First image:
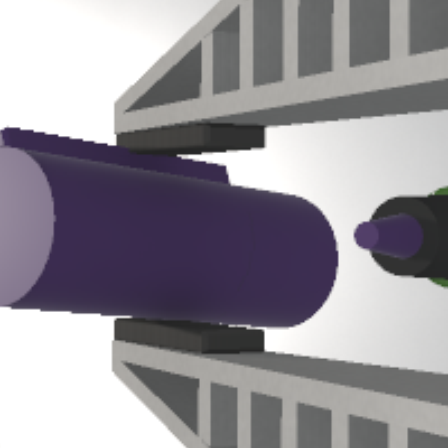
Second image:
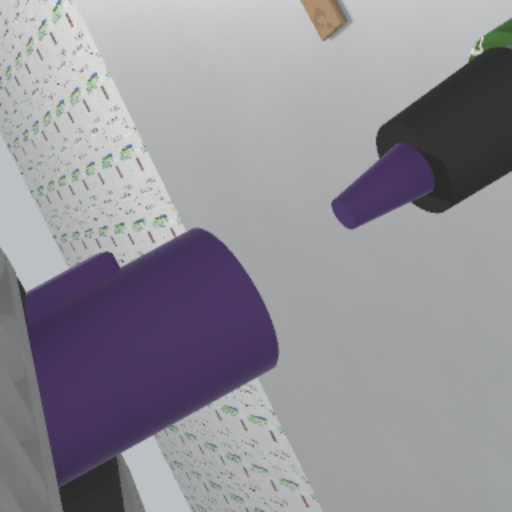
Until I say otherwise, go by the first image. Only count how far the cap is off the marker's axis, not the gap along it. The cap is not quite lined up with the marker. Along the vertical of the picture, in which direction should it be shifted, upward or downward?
Upward
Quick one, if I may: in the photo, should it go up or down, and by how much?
Up, 3.3 mm
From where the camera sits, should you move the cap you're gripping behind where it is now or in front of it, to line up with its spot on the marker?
In front
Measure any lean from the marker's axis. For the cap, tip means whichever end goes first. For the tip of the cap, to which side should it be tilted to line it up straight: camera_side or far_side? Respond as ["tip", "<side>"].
["tip", "far_side"]
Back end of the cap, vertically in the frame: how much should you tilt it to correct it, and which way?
4.4°, down
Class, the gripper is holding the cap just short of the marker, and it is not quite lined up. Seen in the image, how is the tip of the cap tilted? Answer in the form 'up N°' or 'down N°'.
down 4.4°
